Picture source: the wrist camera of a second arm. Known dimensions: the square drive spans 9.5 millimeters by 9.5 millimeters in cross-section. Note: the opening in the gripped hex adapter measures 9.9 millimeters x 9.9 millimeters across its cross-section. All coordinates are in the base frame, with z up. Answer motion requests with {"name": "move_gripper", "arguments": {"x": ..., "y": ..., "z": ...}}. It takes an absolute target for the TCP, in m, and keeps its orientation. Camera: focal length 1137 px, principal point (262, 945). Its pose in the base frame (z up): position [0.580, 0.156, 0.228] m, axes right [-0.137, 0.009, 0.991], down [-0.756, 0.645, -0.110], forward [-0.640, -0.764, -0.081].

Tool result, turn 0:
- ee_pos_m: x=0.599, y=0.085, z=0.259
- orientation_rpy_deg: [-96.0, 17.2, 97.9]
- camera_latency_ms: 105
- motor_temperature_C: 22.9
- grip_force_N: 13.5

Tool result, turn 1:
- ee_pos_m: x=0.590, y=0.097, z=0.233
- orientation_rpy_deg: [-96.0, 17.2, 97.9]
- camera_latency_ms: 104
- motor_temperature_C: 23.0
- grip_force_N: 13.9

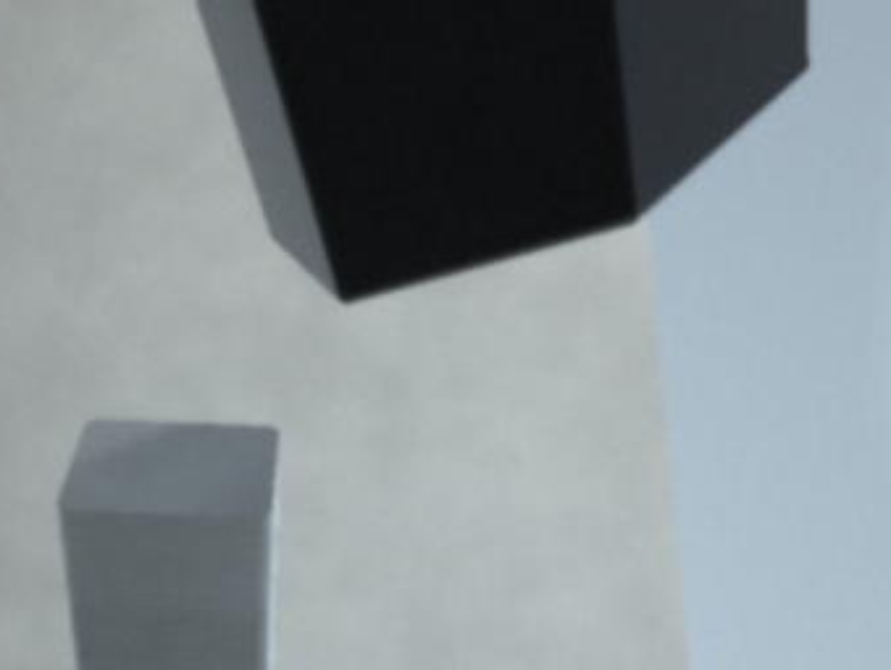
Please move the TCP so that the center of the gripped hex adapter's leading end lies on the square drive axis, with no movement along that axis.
{"name": "move_gripper", "arguments": {"x": 0.591, "y": 0.105, "z": 0.218}}
